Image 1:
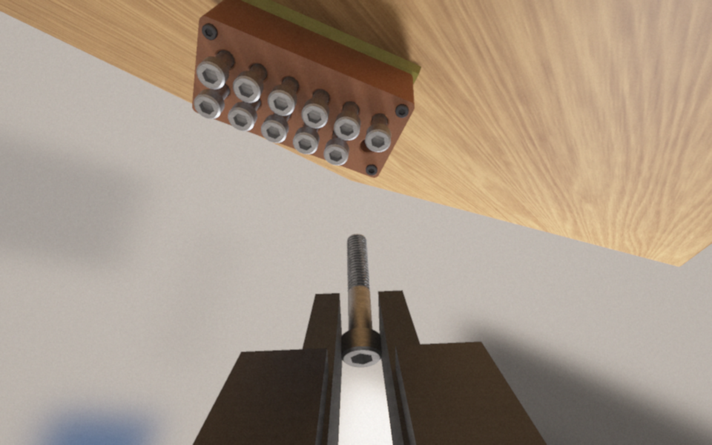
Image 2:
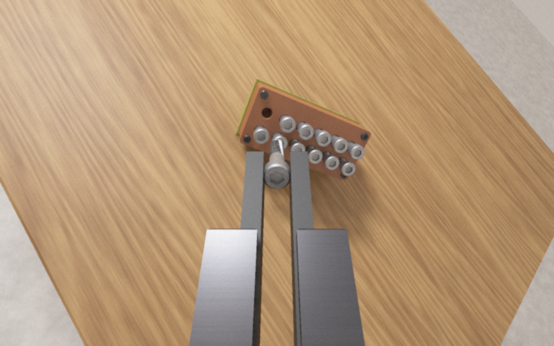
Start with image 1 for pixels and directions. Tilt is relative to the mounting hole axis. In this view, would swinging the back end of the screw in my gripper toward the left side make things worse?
No

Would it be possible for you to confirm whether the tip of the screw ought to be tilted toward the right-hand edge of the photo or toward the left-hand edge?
It ought to be tilted toward the right-hand edge.

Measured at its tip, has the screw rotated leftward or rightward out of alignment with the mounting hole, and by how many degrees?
Leftward, 7°

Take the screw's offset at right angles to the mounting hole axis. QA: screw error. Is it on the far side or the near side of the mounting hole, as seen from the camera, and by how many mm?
Near side, 4.5 mm

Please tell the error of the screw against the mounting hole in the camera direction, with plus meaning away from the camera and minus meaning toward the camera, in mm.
-4.5 mm

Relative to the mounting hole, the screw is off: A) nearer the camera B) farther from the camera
A
